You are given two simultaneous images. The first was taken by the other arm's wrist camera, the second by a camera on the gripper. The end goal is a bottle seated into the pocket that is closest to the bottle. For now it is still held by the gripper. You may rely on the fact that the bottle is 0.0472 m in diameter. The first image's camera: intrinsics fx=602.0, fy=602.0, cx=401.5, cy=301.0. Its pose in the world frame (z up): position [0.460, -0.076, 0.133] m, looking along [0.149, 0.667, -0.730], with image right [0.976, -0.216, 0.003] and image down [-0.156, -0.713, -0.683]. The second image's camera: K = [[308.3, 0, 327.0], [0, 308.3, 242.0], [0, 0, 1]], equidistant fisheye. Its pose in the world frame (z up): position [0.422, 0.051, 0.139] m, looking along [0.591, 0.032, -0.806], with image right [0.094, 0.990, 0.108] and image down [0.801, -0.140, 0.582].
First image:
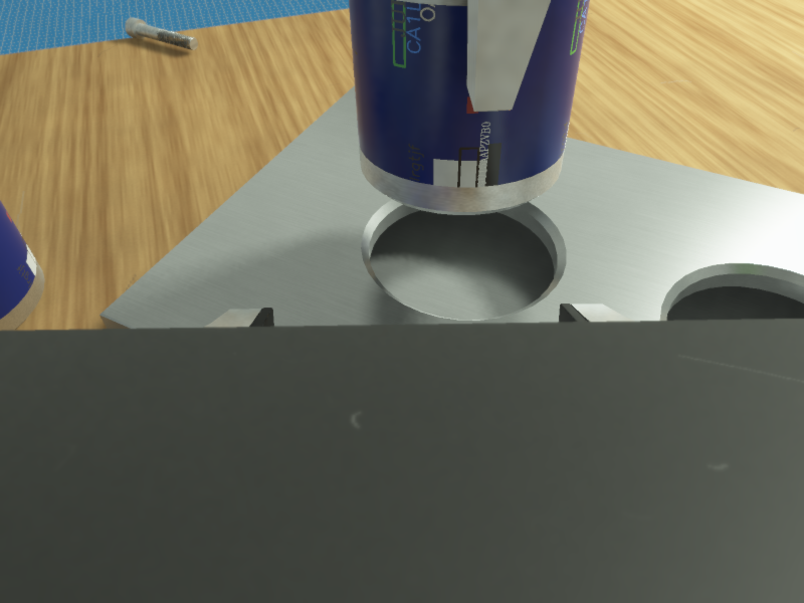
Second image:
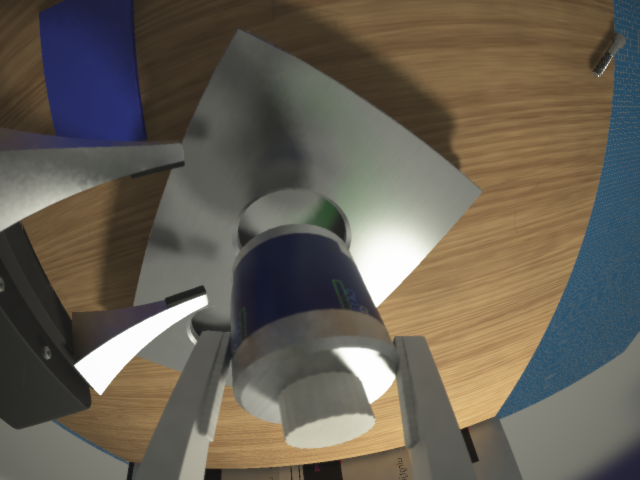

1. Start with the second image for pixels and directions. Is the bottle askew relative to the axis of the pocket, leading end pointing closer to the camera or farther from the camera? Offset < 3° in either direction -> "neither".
neither

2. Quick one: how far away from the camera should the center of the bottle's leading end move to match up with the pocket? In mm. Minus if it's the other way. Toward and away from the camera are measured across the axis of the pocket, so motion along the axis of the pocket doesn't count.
2.8

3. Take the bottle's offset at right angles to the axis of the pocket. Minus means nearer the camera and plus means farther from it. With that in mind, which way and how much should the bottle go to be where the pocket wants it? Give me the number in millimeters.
+2.8 mm
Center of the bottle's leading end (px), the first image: [459, 166]
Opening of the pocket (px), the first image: [463, 243]
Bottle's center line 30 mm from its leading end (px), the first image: [465, 35]
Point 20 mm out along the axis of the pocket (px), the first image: [469, 182]
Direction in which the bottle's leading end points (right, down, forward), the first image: [0.02, 0.76, 0.65]
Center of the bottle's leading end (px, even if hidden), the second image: [292, 273]
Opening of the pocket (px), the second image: [291, 242]
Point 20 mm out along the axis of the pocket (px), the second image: [292, 270]
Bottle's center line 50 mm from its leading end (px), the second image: [319, 388]
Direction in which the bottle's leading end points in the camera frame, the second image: [-0.22, -0.56, 0.79]
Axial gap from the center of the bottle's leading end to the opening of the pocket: 24.7 mm
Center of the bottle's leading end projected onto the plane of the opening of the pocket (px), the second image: [291, 237]
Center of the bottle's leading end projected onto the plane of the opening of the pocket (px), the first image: [452, 244]

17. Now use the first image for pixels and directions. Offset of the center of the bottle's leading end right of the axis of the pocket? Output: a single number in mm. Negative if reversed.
-2.8
